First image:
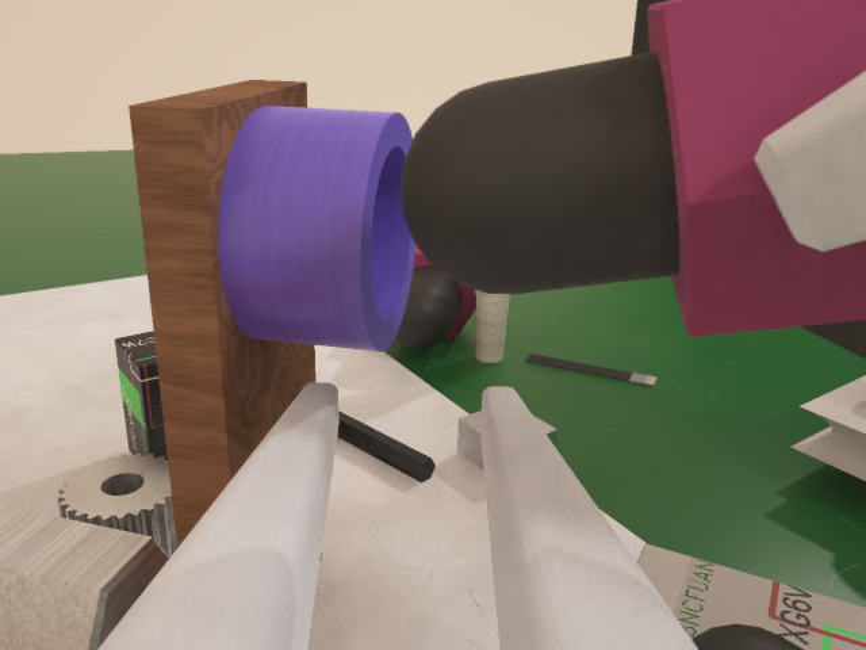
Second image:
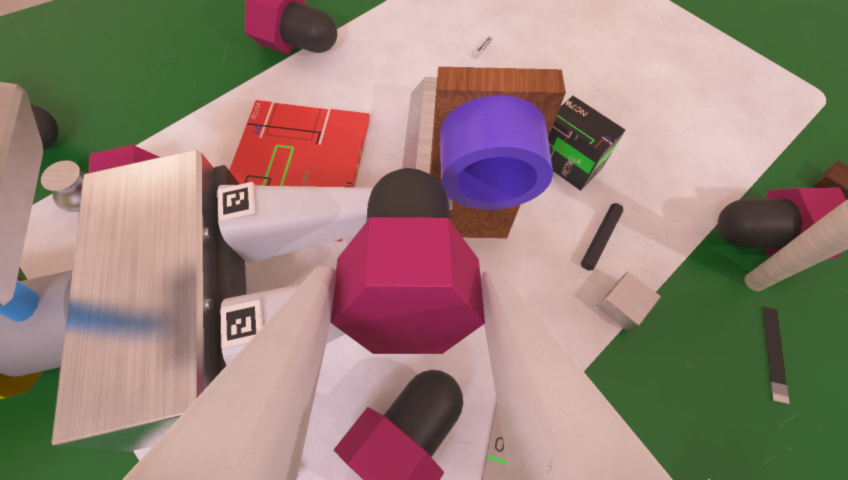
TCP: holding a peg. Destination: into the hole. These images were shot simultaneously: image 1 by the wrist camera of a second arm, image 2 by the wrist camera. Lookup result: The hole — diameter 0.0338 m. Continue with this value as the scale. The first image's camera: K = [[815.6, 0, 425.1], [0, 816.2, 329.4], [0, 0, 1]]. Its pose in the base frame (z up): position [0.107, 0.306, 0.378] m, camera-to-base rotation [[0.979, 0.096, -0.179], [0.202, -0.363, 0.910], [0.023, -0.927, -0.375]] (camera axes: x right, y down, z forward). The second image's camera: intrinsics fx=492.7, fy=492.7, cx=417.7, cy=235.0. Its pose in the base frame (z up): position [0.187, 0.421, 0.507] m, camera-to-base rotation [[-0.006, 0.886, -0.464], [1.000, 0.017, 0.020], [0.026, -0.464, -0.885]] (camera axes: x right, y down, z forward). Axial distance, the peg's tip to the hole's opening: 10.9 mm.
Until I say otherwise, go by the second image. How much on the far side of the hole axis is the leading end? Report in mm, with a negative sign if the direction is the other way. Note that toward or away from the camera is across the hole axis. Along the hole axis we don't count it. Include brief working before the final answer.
The second image: leading end at [408, 181], hole at [496, 181]
The first image: leading end at [406, 204], hole at [393, 234]
Let g be the gap along the axis, d the offset away from the second image's camera, and s the offset to the right in the second image
s ≈ -34.9 mm
In the second image it looks -3.2 mm out along the axis: 0.83 g + 0.55 d + 0.05 s = -3.2
In the first image it looks -4.4 mm across the axis (down is positive): 0.93 d - 0.38 s = -4.4
Solving: g = 10.8 mm, d = -19.0 mm
So: -19.0
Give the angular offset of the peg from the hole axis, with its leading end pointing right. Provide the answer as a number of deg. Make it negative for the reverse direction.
-2
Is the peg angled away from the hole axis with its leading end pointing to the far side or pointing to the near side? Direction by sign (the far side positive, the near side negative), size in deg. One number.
12
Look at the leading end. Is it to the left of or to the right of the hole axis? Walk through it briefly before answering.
Leading end at [408, 181], hole at [496, 181]
Gap along the axis ≈ 10.9 mm
Pushed straight in, it lands at [408, 157]
Its miss has a component of 86.4 px left
Scale that way ≈ 2.48 px/mm
Offset = 86.4 / 2.48 = 34.8 mm
So: left
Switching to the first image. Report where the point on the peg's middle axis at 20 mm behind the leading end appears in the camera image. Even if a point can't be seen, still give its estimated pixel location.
[543, 183]
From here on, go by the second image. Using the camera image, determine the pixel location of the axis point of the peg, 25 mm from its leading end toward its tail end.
[408, 231]
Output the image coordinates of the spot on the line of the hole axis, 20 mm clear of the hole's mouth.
[499, 222]
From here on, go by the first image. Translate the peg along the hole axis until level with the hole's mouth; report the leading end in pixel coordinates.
[334, 199]
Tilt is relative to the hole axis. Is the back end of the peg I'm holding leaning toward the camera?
Yes.
